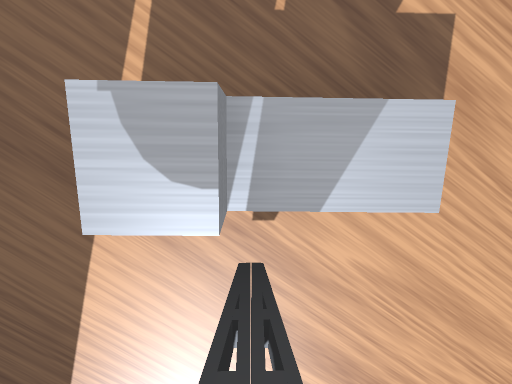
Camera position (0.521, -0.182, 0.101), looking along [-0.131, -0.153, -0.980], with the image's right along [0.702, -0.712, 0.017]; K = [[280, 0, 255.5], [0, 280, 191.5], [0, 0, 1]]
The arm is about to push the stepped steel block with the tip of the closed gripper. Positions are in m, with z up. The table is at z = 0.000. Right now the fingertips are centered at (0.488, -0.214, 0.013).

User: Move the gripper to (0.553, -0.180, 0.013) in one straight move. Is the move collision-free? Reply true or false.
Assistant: false

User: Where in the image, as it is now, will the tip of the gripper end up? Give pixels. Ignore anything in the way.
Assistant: (323, 50)

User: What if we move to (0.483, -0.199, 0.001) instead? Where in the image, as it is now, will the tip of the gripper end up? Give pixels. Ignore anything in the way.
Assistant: (213, 239)
